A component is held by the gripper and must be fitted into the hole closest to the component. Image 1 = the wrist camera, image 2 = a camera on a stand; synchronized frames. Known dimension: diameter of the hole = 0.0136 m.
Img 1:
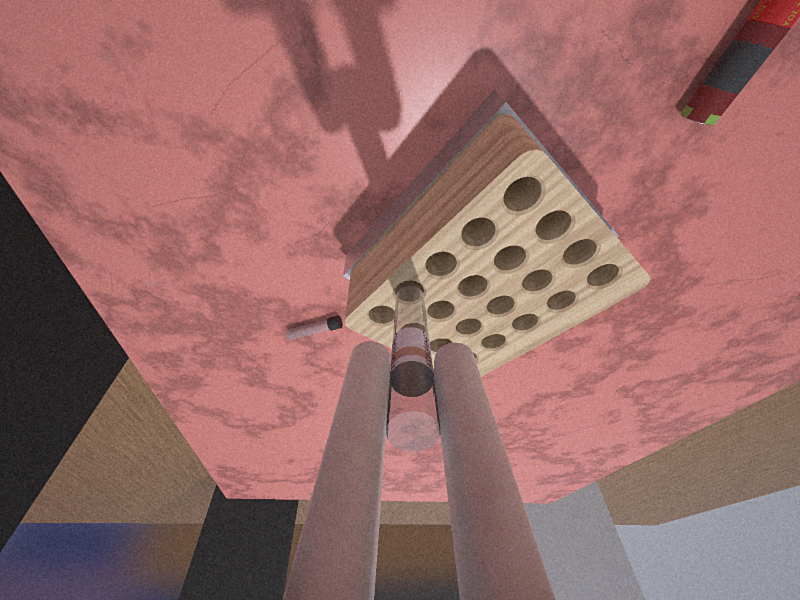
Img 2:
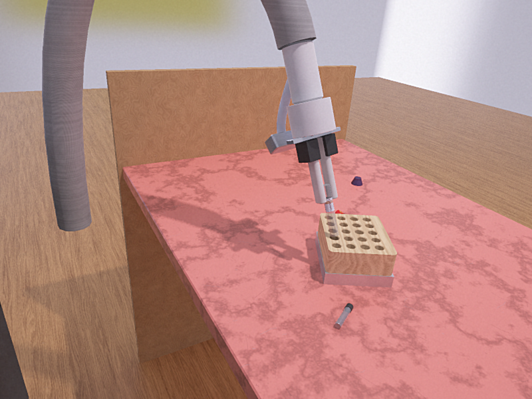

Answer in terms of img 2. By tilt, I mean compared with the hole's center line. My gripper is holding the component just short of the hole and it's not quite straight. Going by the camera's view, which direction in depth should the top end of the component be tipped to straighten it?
Toward the camera
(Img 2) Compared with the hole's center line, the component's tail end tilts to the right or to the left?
left
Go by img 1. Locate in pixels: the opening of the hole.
[409, 293]
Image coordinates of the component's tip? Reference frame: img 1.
[409, 297]
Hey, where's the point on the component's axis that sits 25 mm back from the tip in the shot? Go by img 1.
[410, 323]
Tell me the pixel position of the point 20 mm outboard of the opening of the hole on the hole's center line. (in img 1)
[411, 326]
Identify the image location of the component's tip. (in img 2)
[334, 235]
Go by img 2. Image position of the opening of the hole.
[334, 237]
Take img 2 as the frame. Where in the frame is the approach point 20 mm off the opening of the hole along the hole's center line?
[336, 226]
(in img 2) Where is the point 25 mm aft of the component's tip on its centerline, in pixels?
[331, 219]
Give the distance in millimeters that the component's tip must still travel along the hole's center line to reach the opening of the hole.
3.2 mm
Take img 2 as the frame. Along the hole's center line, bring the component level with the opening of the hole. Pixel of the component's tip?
[334, 237]
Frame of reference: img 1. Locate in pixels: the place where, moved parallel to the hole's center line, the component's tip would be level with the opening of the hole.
[409, 292]
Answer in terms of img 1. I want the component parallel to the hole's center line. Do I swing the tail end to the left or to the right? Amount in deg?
1.1° right
